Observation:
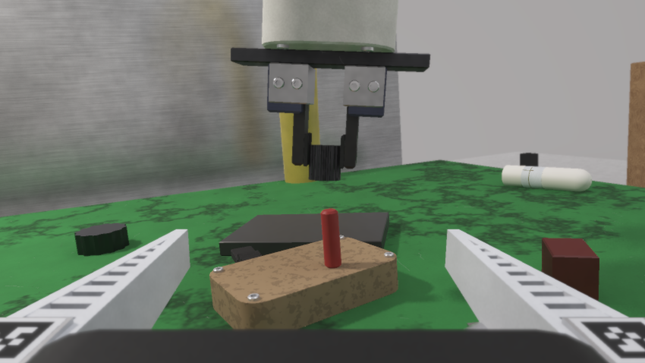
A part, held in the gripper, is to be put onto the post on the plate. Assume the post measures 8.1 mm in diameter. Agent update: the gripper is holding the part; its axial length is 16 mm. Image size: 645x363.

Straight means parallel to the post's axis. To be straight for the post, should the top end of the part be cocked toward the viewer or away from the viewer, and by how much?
Toward the viewer, 4°

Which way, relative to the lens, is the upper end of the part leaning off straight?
Away from the lens

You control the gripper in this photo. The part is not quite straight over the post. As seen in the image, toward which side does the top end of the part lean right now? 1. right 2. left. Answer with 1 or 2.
1

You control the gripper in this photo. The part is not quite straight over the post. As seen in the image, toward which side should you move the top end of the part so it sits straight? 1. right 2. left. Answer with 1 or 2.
2

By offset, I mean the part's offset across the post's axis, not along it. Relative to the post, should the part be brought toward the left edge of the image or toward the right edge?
It should be brought toward the right edge.
